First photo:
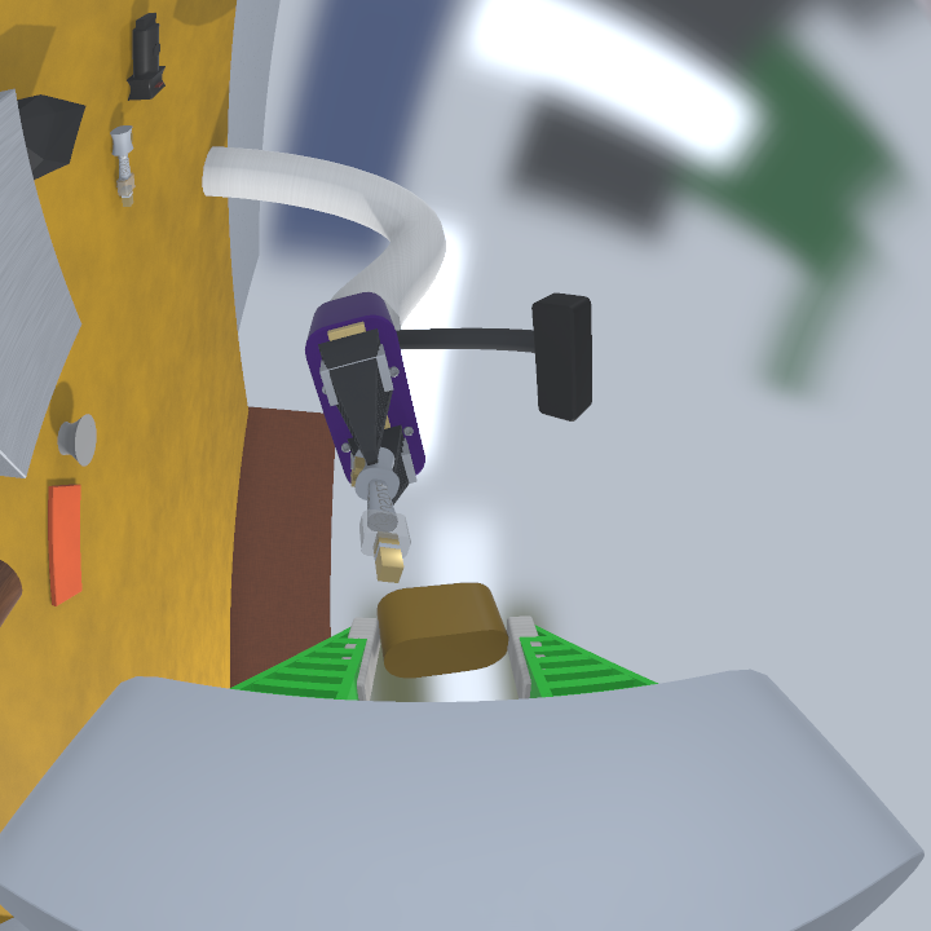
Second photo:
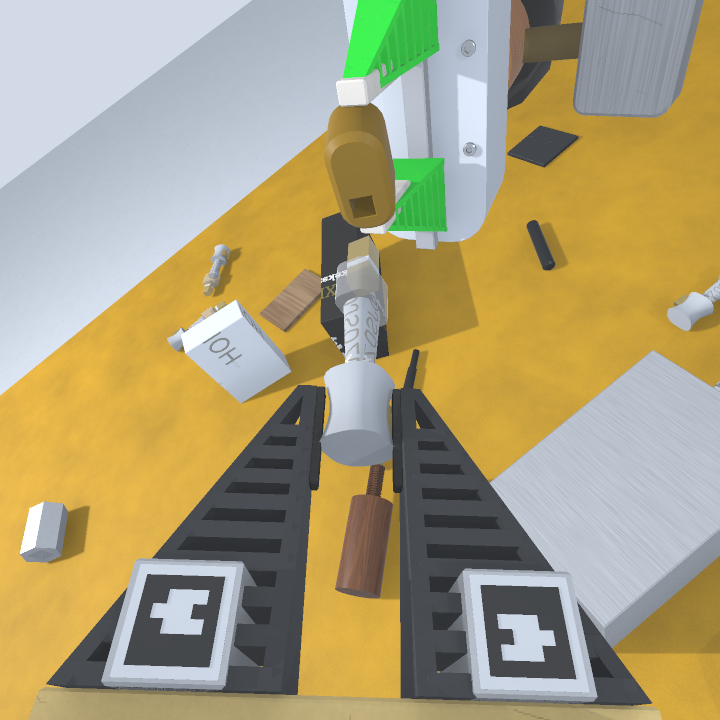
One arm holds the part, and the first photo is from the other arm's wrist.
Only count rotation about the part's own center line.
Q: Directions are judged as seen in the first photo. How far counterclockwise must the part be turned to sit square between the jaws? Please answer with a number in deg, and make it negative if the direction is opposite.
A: 29
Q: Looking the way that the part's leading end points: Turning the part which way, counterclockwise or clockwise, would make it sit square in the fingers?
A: Clockwise
